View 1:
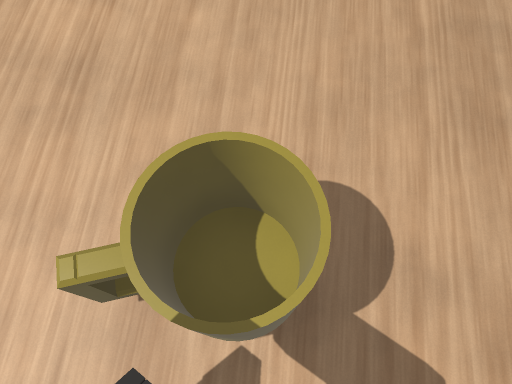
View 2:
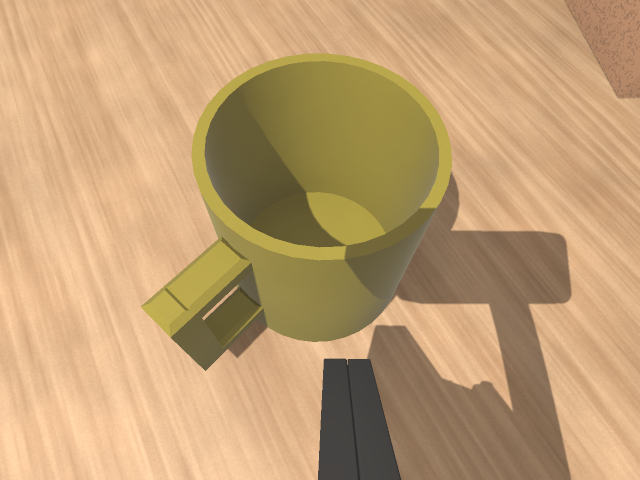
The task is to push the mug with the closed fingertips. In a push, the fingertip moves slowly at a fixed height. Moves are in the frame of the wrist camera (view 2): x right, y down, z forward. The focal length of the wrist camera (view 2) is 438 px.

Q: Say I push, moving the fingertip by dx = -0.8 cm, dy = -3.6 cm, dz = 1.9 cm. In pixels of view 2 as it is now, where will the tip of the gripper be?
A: (315, 253)

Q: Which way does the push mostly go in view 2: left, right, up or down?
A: up

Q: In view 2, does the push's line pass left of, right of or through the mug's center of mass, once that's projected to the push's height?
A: Through it

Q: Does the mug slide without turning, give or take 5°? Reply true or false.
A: true
